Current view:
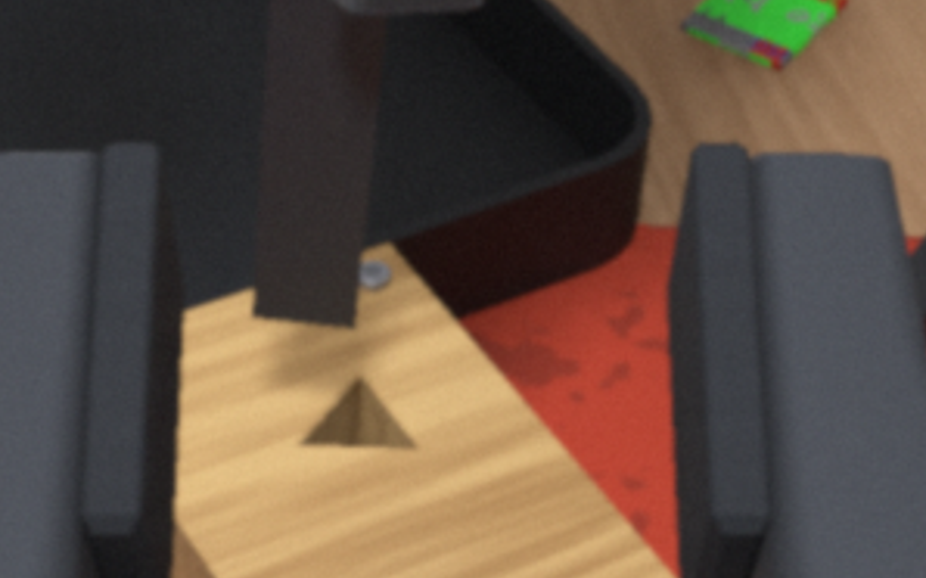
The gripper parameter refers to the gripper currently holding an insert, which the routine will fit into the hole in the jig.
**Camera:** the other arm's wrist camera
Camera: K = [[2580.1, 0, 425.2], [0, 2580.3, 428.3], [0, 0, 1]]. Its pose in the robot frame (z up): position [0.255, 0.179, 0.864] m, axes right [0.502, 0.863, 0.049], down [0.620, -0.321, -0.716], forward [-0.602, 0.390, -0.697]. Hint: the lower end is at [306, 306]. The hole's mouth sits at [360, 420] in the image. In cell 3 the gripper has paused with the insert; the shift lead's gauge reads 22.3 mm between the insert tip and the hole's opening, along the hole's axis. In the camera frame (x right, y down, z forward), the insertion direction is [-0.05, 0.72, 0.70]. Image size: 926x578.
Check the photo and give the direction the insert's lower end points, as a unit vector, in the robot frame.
[-0.08, 0.00, -1.00]
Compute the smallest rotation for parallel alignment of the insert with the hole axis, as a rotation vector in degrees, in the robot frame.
[0, -5, 0]
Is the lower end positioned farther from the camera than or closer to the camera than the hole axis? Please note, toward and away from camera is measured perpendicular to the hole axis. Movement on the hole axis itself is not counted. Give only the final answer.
closer
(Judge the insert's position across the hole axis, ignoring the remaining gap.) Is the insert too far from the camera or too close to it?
Too close to the camera, by 4 mm.
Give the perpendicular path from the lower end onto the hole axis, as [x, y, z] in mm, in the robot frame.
[0.0, 8.1, 0.0]
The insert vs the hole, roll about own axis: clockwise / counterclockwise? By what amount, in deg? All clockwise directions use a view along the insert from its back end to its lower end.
3.6 deg clockwise
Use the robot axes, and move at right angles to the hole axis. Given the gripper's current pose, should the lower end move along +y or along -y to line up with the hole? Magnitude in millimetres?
8 mm +y
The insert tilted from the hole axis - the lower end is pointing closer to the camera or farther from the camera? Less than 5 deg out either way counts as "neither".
neither
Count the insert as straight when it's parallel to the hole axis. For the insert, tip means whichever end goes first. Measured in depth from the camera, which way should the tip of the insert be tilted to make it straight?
Toward the camera
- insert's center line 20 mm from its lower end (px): [315, 181]
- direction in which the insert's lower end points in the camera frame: [-0.09, 0.66, 0.74]
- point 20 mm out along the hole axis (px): [365, 300]
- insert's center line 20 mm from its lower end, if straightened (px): [309, 172]
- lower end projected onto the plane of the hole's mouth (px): [303, 441]
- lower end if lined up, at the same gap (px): [365, 285]
